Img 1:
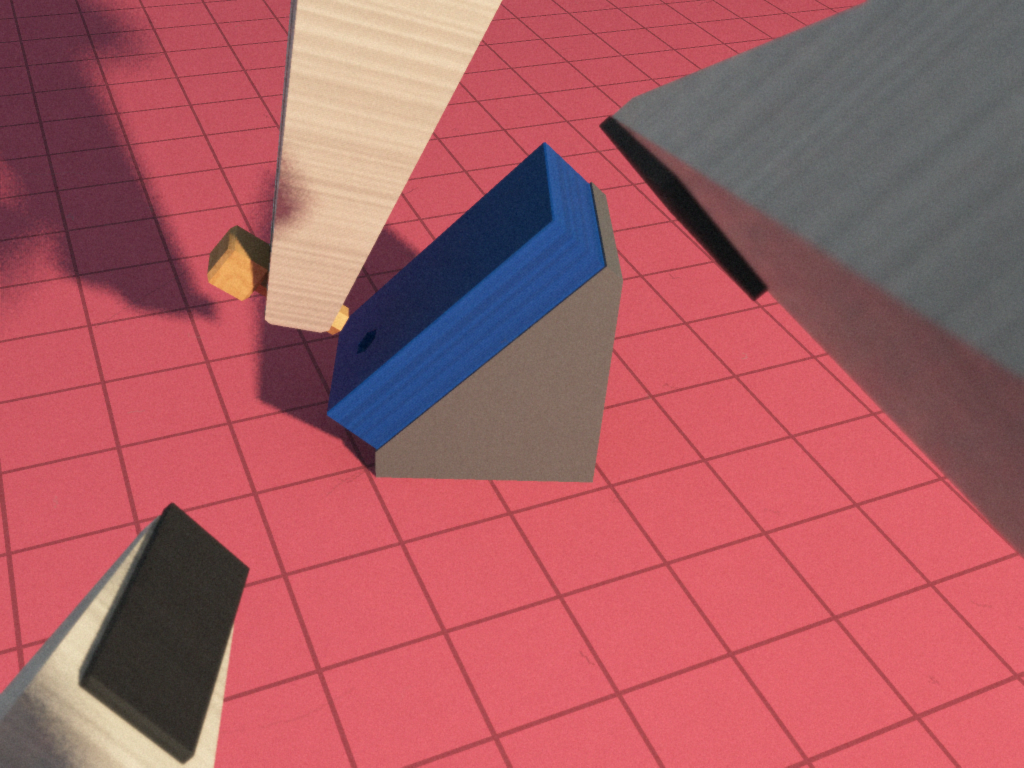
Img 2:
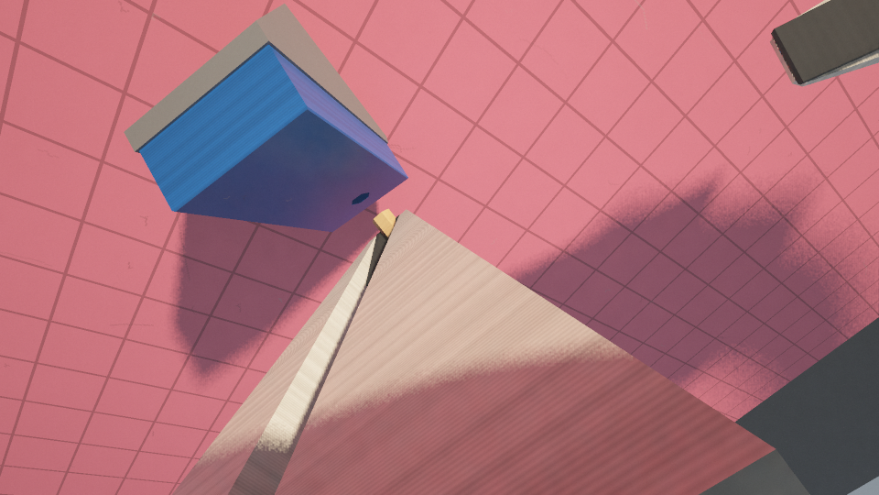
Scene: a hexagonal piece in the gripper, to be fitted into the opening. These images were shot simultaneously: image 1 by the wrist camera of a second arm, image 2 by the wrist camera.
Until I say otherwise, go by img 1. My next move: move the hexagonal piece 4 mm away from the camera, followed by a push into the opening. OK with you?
No. Tilt the hexagonal piece's tail end 6° up in the image and 3° away from the camera, pivoting on its tip. Twist it 3° clockwise, as seen from its tail end. Then make that move, and slide it straight in.
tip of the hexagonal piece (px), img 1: (340, 321)
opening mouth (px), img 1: (366, 341)
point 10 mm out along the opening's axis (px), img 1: (333, 316)
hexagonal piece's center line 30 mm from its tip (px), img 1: (224, 254)
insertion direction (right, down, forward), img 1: [0.70, 0.55, 0.46]
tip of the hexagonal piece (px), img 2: (380, 215)
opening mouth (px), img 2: (360, 198)
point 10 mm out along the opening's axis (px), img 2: (376, 223)
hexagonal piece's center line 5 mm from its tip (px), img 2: (390, 227)
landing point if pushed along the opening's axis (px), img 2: (366, 192)
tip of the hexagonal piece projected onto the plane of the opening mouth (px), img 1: (371, 344)
